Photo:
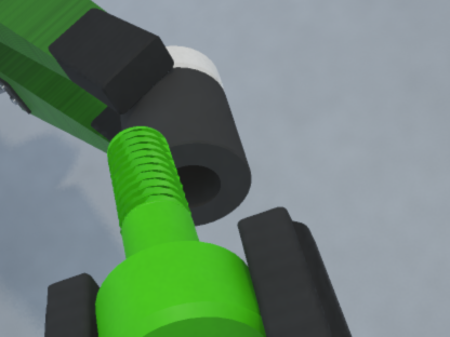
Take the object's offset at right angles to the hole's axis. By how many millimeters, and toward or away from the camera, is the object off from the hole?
19.5 mm toward the camera.
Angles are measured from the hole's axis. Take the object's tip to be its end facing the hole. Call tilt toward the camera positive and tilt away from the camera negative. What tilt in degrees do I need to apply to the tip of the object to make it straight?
+5°
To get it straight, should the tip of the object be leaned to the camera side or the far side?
Lean it 5° to the camera side.
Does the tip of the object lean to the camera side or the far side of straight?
It leans to the far side, by 5°.
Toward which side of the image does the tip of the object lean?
Left
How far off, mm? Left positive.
9.0 mm
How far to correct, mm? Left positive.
-9.0 mm
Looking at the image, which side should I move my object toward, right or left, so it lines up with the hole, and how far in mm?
Right, 9.0 mm
